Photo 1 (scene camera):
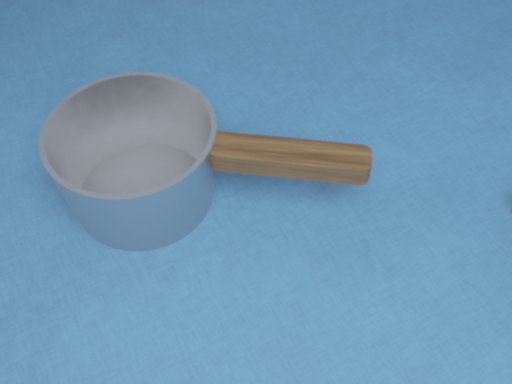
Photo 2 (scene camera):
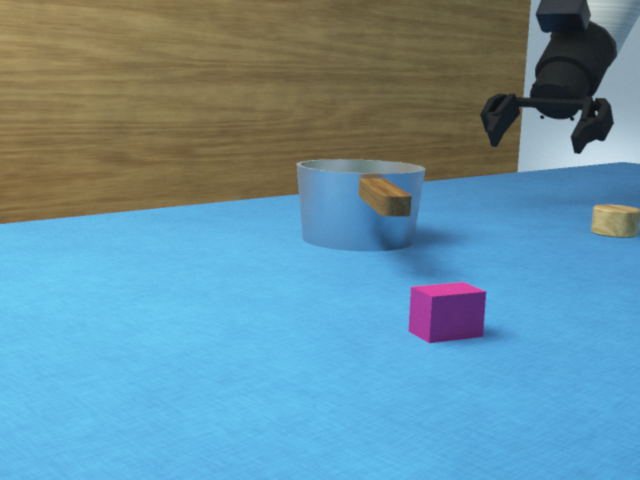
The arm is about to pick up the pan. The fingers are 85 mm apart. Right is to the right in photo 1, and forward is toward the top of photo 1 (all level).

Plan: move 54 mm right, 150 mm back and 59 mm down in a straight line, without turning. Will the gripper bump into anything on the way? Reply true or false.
false
